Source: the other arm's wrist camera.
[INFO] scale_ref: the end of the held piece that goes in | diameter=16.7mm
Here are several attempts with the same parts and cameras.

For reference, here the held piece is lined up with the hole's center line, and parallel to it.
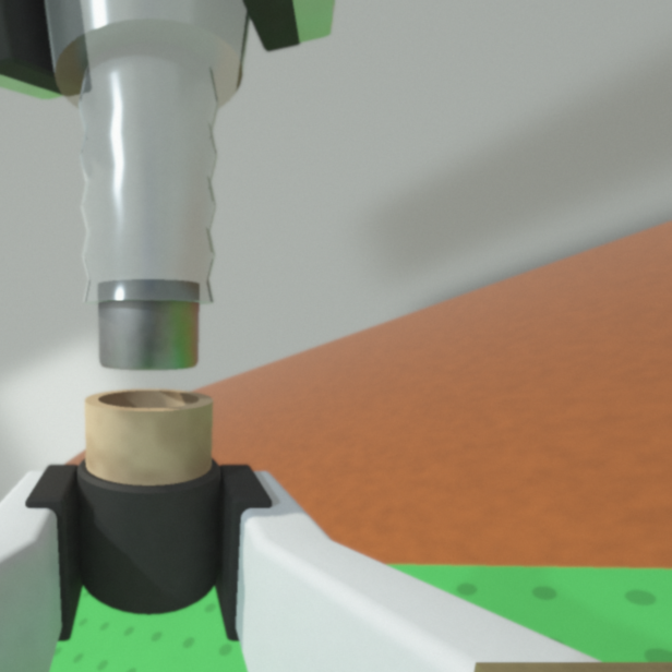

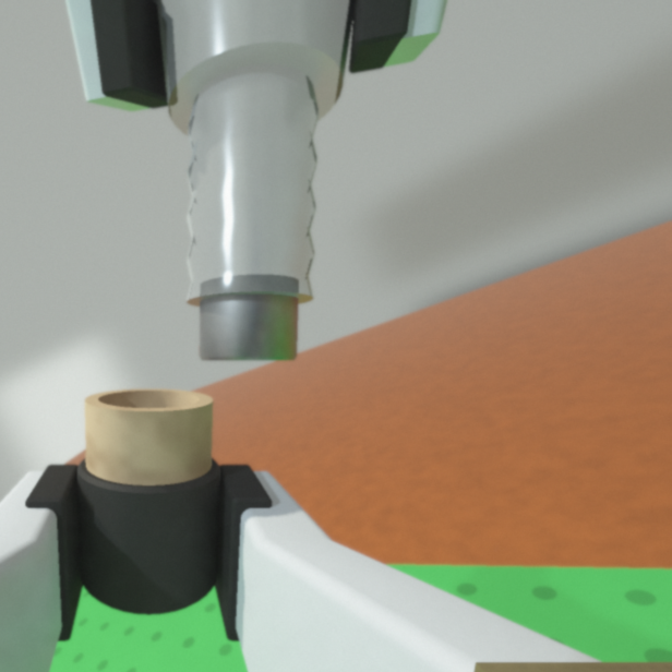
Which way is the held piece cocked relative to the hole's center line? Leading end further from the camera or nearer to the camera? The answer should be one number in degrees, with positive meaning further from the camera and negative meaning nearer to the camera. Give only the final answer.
-5
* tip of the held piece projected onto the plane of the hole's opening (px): (245, 395)

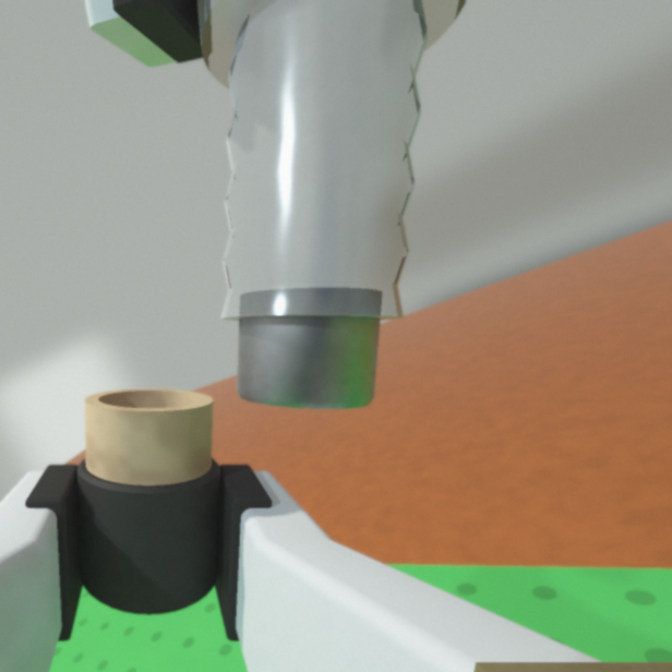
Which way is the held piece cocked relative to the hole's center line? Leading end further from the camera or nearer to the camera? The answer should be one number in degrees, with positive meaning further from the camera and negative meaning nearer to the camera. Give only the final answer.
-2
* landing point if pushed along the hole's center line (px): (300, 420)

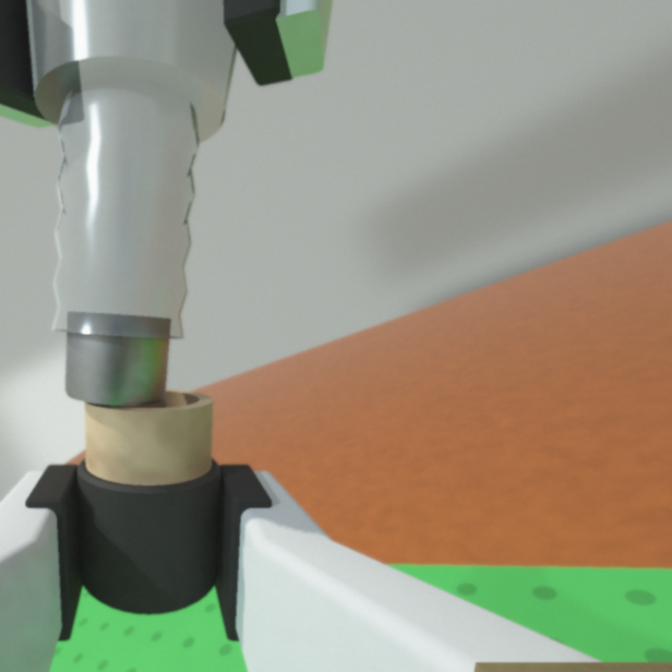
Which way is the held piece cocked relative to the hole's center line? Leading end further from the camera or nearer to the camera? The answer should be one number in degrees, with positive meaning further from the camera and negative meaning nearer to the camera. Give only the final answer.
0
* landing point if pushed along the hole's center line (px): (115, 400)

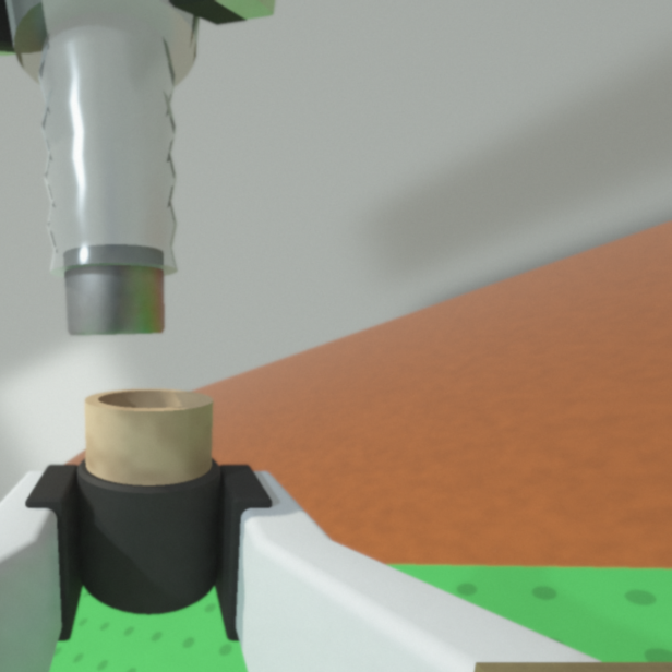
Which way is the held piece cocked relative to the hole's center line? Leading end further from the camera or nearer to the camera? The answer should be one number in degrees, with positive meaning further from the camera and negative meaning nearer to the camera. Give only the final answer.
-1
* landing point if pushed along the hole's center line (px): (117, 395)

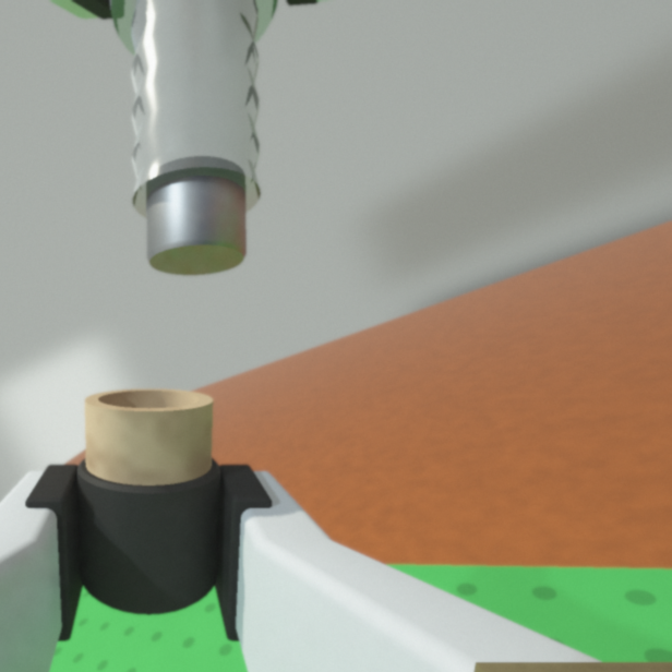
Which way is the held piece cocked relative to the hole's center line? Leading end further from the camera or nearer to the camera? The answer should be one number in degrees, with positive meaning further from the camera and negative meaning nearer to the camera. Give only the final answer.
-10
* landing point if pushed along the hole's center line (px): (193, 395)

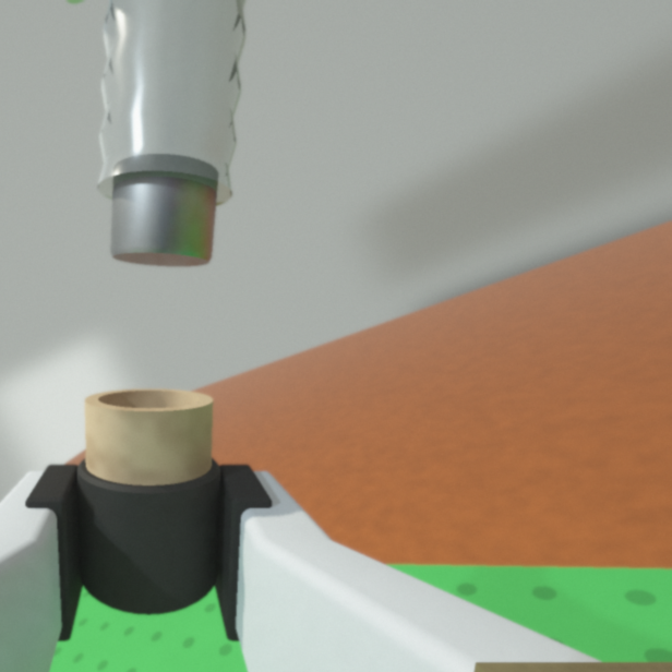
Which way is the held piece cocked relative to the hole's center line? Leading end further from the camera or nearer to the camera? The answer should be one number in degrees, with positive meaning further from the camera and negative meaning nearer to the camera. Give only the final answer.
+1
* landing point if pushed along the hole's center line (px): (160, 397)

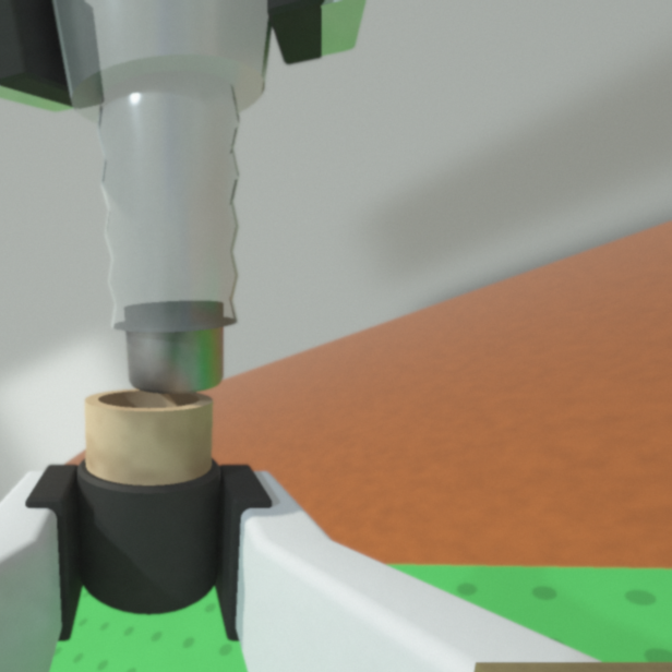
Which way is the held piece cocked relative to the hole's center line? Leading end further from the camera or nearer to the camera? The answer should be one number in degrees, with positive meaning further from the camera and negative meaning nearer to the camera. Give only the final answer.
+7
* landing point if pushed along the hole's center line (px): (175, 395)
